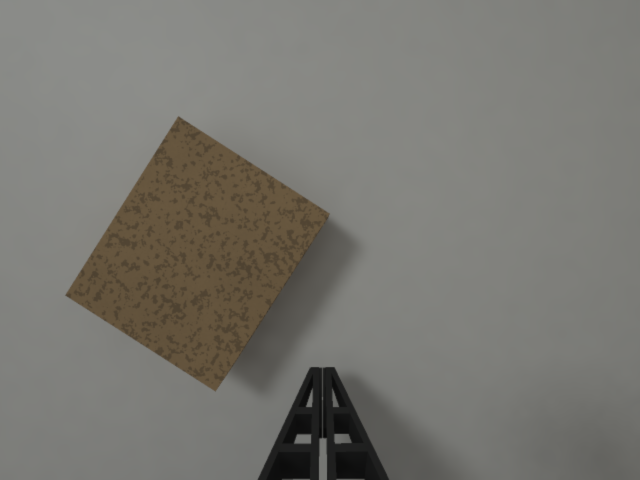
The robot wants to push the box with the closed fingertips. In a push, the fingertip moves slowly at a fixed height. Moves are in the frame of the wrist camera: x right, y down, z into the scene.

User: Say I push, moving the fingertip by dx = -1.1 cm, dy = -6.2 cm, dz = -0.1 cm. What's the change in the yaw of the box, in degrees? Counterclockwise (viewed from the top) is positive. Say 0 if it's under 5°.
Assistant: 19

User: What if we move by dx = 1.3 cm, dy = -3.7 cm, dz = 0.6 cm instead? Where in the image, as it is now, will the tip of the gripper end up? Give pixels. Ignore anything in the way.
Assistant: (353, 277)
